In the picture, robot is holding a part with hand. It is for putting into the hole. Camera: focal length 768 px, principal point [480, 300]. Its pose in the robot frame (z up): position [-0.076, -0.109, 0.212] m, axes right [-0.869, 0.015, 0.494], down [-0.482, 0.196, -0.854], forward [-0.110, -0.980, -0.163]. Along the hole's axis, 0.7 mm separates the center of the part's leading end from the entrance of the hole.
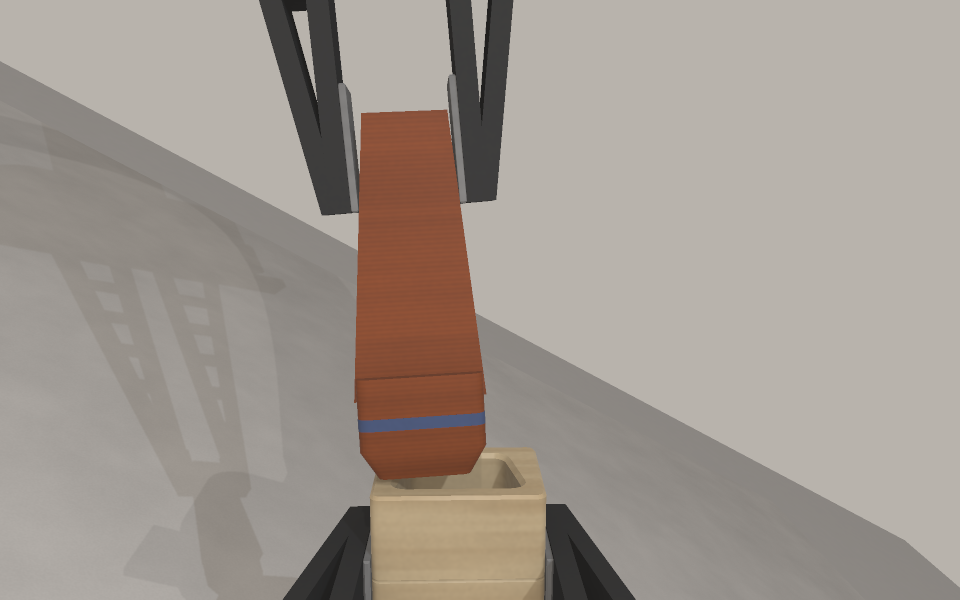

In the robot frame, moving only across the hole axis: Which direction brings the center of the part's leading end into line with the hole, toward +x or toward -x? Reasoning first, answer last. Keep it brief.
Move to the right ≈ 4.4 mm, along [-0.87, -0.04, 0.49]
Move further from the camera ≈ 0.8 mm, along [0.03, -1.00, -0.02]
x: 4.4 × -0.87 + 0.8 × 0.03 = -3.8 mm
=> -x

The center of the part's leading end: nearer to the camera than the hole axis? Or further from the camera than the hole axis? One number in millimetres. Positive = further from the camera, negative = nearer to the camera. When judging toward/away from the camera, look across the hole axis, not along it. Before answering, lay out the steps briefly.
Tip at [425, 467], hole at [458, 469]
Gap along the axis ≈ 0.7 mm
Pushed straight in, it lands at [425, 472]
Its miss has a component of 2.4 px nearer to the camera
Scale that way ≈ 3.14 px/mm
Offset = 2.4 / 3.14 = 0.8 mm
=> -0.8

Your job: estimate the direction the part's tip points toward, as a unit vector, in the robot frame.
[-0.53, 0.10, -0.84]

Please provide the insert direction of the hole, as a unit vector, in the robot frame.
[-0.49, 0.00, -0.87]

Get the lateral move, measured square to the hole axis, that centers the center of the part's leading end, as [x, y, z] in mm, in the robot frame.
[-3.8, -0.9, 2.1]

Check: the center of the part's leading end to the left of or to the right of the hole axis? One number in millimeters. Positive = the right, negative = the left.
-4.4

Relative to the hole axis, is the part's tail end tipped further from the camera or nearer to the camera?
Further

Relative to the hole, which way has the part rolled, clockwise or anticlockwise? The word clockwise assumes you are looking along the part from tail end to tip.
Anticlockwise

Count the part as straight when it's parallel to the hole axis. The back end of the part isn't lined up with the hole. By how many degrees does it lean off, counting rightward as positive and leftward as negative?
-3°

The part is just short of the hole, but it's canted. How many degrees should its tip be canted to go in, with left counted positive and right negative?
+3°
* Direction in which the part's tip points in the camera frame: [0.05, 0.99, 0.10]
